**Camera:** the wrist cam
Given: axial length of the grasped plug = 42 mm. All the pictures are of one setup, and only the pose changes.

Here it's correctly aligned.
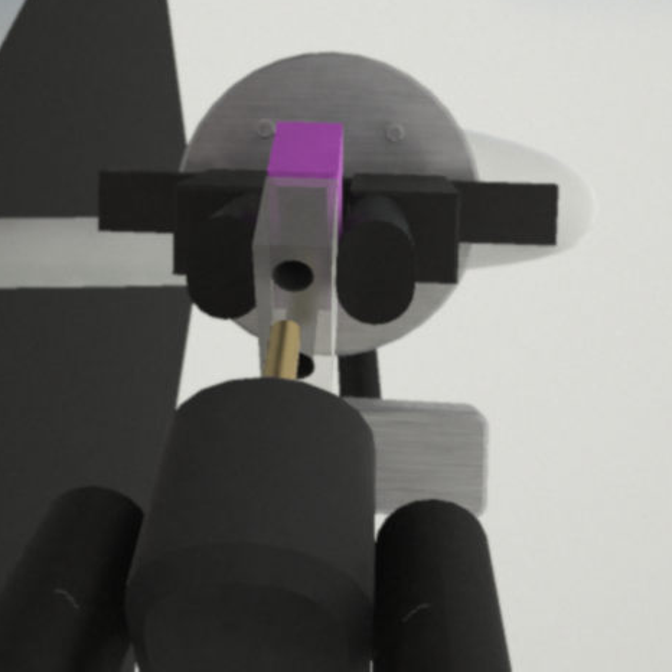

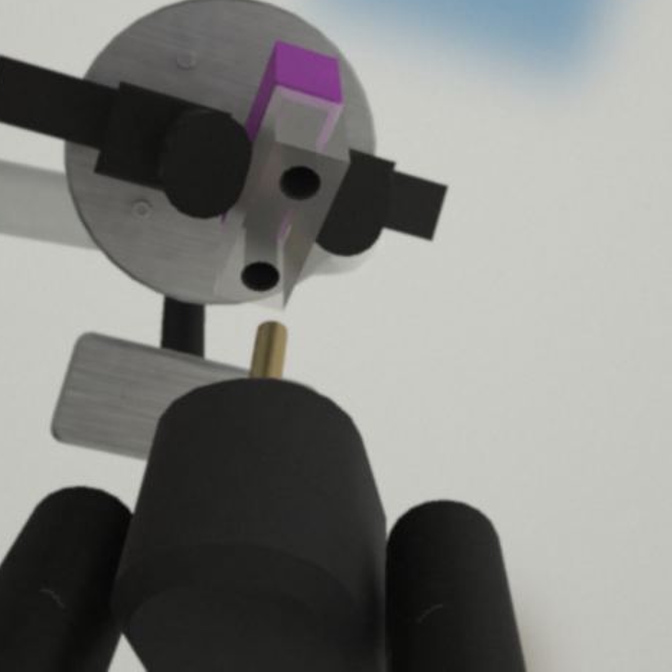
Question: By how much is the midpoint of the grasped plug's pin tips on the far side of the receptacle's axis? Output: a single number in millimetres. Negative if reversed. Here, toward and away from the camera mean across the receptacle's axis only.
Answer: 13
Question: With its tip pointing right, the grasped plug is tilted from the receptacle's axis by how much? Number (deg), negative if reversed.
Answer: 5.8
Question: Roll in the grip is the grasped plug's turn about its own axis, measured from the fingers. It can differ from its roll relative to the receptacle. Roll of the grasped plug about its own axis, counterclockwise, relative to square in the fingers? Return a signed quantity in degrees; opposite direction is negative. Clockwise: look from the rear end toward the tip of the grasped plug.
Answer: 12.5
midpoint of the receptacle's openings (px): (279,231)

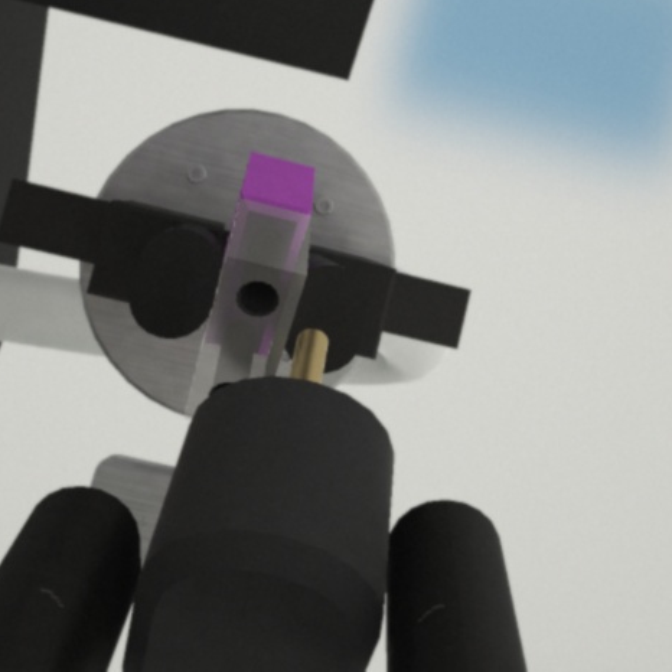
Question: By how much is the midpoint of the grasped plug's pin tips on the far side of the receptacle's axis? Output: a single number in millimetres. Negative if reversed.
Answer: 2
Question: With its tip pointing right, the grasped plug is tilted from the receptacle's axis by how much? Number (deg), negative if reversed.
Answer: 4.9
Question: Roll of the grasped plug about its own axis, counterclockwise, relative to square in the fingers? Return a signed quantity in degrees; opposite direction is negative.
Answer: -12.4
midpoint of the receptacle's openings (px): (242,350)

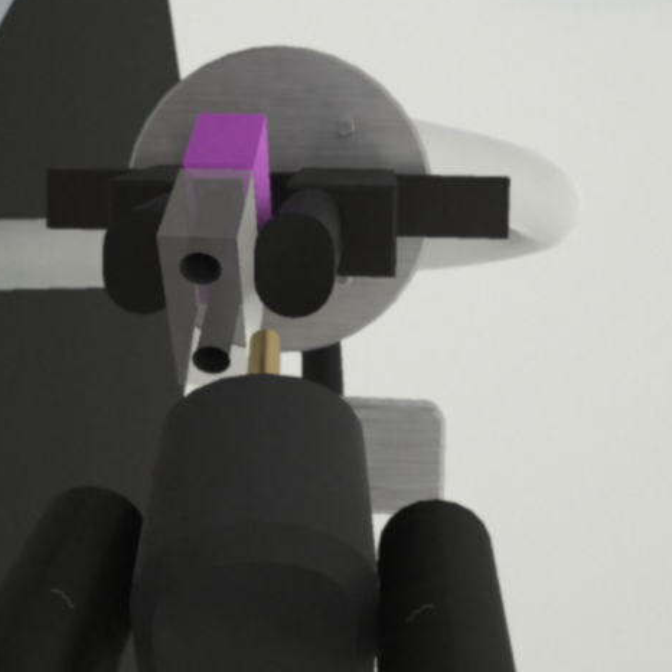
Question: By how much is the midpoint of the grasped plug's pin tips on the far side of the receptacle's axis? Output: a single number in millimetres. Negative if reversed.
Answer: 3
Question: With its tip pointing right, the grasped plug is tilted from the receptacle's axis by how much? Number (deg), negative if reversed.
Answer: -4.4
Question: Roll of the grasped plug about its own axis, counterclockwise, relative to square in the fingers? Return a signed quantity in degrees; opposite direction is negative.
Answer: -1.0
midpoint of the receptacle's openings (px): (206,316)

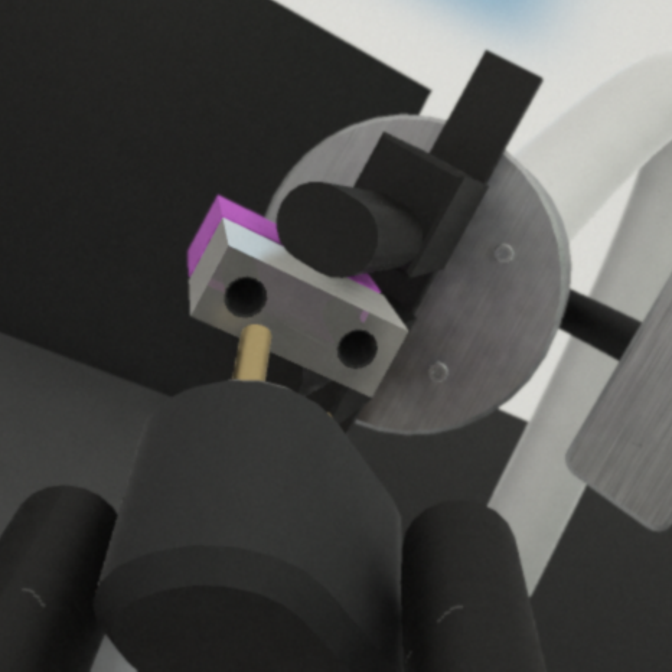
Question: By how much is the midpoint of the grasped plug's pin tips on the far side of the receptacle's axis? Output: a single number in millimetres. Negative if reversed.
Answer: 6
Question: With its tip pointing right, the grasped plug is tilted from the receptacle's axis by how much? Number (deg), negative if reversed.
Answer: 18.5
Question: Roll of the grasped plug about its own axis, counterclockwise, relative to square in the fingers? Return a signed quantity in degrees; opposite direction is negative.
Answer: 27.0
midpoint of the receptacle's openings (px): (302,323)
